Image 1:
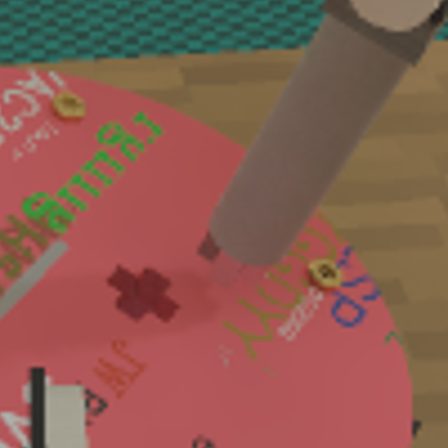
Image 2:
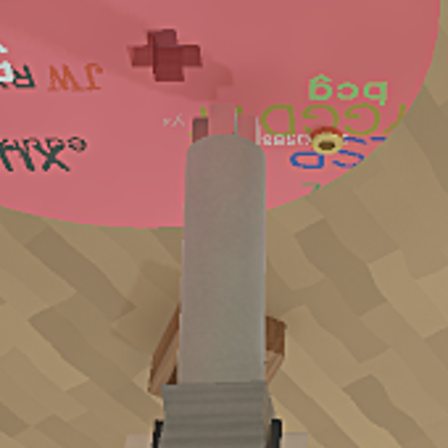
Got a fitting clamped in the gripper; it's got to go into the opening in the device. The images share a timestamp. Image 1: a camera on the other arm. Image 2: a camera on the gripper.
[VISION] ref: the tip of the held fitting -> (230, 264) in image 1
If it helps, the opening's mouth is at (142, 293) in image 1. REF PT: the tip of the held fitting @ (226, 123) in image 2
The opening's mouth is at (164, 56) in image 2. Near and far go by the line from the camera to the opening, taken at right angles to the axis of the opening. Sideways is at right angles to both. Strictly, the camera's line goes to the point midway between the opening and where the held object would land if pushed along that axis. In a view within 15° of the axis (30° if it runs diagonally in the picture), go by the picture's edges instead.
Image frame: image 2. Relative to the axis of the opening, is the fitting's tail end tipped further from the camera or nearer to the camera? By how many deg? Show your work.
If it were straight, the fitting would be seen about 52° from end-on
It's seen about 53° from end-on
Its tail end leans 53 - 52 = 1° further from the camera, so its leading end points nearer to the camera
Answer: 1° further

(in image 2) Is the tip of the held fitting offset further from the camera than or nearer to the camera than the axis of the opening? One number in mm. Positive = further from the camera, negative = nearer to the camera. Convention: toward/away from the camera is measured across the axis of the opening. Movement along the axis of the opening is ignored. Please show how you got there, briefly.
Image 2: leading end at (226, 123), opening at (164, 56)
Image 1: leading end at (230, 264), opening at (142, 293)
Let g be the gap along the axis, d the offset away from image 2's camera, and s the offset to the right in image 2
s ≈ 8.7 mm
In image 2 it looks 7.6 mm out along the axis: 0.75 g + 0.66 d - 0.03 s = 7.6
In image 1 it looks 8.2 mm across the axis (right is positive): 0.95 d + 0.32 s = 8.2
Solving: g = 5.5 mm, d = 5.7 mm
Answer: 5.7

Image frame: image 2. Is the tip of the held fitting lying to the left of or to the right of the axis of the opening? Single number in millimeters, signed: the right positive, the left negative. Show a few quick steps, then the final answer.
Leading end at (226, 123), opening at (164, 56)
Gap along the axis ≈ 5.3 mm
Pushed straight in, it lands at (227, 91)
Its miss has a component of 64.4 px to the right
Scale that way ≈ 7.43 px/mm
Offset = 64.4 / 7.43 = 8.7 mm
Answer: 8.7

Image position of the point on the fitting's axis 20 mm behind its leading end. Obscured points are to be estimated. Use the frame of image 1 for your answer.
(299, 152)

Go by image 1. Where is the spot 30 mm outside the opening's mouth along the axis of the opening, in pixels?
(232, 119)

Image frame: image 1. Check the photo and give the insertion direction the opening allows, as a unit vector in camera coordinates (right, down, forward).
[-0.25, 0.57, 0.79]

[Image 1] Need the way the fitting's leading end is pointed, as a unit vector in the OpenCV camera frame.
[-0.27, 0.56, 0.79]

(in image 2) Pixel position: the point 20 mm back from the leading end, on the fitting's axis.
(224, 252)

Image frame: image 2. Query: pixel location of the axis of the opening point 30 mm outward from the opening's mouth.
(153, 253)

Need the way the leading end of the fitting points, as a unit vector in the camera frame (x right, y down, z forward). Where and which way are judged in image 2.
[0.00, -0.95, 0.31]

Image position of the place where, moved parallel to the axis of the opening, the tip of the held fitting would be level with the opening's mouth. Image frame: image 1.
(214, 291)
